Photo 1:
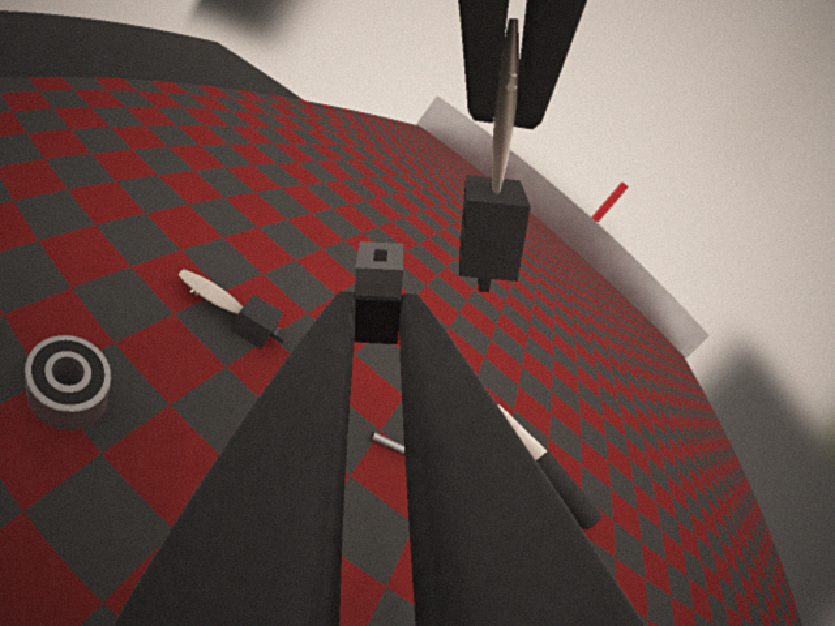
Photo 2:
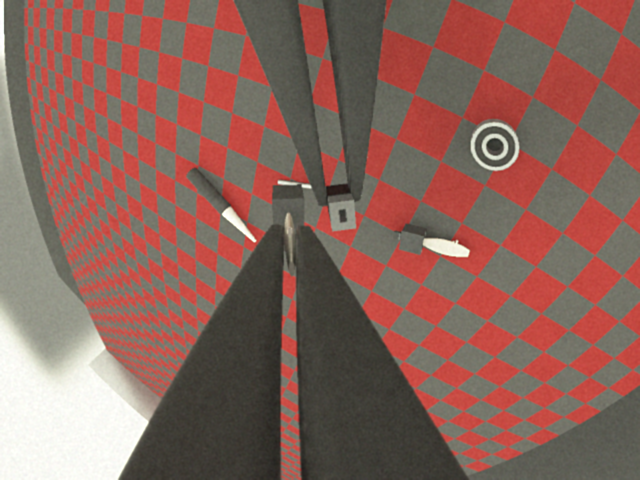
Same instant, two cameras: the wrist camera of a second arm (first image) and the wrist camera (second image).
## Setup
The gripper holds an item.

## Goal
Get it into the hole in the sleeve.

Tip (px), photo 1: (483, 285)
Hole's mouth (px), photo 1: (380, 254)
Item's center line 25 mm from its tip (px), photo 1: (496, 184)
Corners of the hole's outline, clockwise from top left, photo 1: (374, 248), (387, 249), (386, 261), (373, 260)
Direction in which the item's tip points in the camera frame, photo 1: [-0.04, 0.82, 0.58]
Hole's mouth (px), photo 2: (343, 216)
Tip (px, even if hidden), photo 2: (287, 197)
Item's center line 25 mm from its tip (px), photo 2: (288, 220)
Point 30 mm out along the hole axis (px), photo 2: (352, 248)
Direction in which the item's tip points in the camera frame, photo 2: [-0.11, -0.47, 0.87]
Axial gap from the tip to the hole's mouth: 0.0003 m
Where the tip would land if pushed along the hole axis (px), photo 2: (287, 197)
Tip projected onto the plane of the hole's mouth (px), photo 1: (482, 286)
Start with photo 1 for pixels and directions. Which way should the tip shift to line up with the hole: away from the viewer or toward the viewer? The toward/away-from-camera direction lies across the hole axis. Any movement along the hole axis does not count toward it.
Away
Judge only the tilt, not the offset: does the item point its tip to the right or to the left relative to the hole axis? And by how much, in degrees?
Right, 2 degrees
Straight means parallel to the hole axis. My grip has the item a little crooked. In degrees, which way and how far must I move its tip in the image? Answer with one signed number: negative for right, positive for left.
2°
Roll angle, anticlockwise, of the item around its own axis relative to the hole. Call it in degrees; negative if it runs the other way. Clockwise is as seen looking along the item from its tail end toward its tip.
-7
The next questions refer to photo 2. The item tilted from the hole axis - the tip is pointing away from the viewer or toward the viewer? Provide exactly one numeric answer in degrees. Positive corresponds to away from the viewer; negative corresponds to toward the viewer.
1
